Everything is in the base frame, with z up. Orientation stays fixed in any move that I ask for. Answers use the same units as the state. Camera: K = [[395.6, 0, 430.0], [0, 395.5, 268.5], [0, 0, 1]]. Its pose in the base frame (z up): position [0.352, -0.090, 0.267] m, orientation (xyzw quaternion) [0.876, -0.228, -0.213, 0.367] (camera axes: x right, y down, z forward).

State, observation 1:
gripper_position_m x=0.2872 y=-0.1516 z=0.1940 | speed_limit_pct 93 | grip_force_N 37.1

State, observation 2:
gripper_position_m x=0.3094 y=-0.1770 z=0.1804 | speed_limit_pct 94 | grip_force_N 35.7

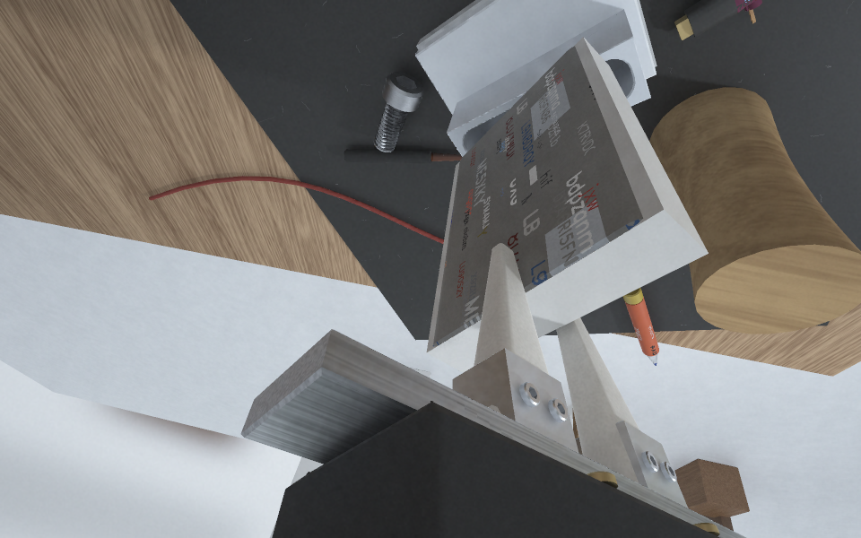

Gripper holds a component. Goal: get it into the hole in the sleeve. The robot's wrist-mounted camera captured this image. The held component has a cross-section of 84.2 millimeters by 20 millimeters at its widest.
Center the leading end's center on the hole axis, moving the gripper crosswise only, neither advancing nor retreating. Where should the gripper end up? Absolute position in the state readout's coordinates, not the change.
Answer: x=0.3166 y=-0.1805 z=0.1804
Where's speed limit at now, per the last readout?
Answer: 94%
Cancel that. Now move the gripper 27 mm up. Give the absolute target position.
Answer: x=0.3094 y=-0.1770 z=0.2074
